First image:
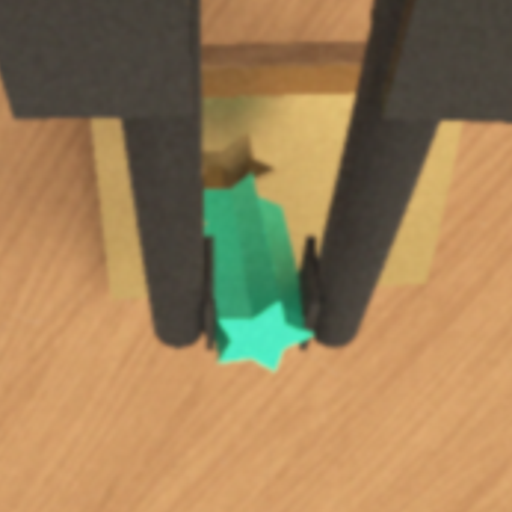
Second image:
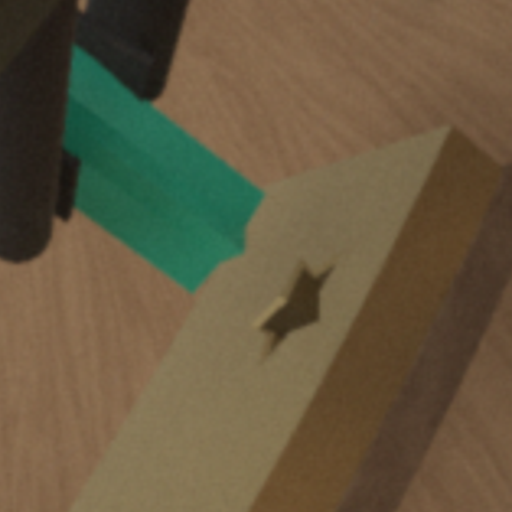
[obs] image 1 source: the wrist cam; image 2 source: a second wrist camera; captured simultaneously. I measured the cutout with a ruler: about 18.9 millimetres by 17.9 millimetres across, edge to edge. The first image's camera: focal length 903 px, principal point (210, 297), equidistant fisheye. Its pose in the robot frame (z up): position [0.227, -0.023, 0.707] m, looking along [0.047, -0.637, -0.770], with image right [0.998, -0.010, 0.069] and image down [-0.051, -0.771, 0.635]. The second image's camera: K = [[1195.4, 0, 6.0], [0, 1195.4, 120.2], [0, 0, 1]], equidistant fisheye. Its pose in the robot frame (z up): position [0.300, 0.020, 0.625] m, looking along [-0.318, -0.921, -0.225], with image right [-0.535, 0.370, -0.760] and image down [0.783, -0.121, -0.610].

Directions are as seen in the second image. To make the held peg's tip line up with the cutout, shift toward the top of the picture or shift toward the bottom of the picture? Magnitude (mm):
Down, 1.3 mm
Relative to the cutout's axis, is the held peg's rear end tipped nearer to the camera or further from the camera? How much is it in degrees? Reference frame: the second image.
Nearer, 4 degrees
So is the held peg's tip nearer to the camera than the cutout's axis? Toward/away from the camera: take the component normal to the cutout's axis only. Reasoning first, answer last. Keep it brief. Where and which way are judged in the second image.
The second image: tip at (223, 240), cutout at (293, 304)
The first image: tip at (237, 208), cutout at (231, 172)
Let g be the gap along the axis, d the offset away from the second image's camera, and s the offset downward in the second image
s ≈ -1.3 mm
In the second image it looks 13.7 mm out along the axis: 0.92 g + 0.38 d = 13.7
In the first image it looks 0.3 mm across the axis (right is positive): -0.45 d + 0.89 s = 0.3
Solving: g = 16.2 mm, d = -3.2 mm
Answer: Yes
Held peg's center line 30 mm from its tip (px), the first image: (255, 308)
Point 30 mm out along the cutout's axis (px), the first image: (244, 267)
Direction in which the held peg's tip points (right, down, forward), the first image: [-0.09, -0.68, 0.73]
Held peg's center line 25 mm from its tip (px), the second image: (89, 139)
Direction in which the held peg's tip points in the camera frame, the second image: [0.79, 0.59, 0.17]
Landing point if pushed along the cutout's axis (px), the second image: (306, 302)
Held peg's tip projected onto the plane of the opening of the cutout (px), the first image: (230, 160)
